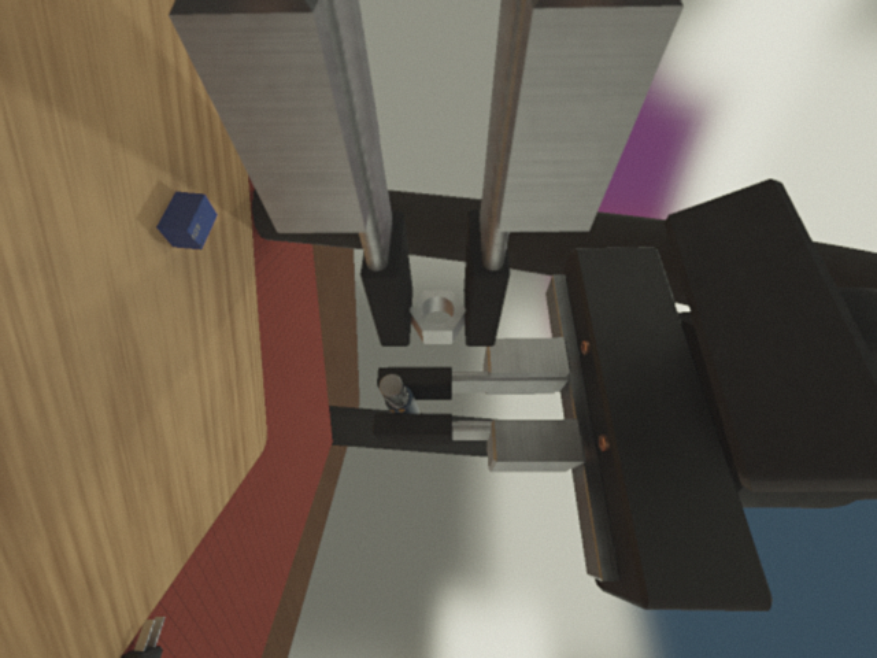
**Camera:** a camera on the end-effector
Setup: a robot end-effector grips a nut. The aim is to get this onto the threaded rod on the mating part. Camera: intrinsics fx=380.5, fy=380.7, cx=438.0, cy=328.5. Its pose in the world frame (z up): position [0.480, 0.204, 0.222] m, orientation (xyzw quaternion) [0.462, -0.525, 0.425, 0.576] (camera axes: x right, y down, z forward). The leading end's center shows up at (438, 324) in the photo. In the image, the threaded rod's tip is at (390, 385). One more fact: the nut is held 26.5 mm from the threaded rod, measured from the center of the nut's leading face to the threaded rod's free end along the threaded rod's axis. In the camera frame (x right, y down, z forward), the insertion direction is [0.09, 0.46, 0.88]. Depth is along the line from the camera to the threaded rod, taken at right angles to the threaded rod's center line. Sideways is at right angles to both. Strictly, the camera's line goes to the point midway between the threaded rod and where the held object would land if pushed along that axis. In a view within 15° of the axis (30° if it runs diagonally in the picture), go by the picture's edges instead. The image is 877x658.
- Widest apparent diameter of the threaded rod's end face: 24 px
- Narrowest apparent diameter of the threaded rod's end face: 21 px
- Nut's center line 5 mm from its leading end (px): (437, 313)
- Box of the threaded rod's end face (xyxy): [379, 374, 402, 396]
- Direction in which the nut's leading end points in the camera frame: [0.02, 0.53, 0.85]
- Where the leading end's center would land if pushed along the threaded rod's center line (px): (444, 361)
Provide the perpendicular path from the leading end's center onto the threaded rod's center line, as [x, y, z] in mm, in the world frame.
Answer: [-8.5, 3.7, -17.3]
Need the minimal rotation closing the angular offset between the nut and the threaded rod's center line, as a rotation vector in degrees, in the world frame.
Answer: [-2, 3, 5]
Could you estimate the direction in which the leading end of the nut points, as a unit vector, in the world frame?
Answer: [-0.69, -0.71, 0.08]
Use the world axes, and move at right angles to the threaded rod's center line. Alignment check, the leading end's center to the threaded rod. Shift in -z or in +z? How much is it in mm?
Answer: 17.3 mm -z
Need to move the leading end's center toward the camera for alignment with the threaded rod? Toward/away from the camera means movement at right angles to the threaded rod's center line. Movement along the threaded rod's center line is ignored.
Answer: Yes
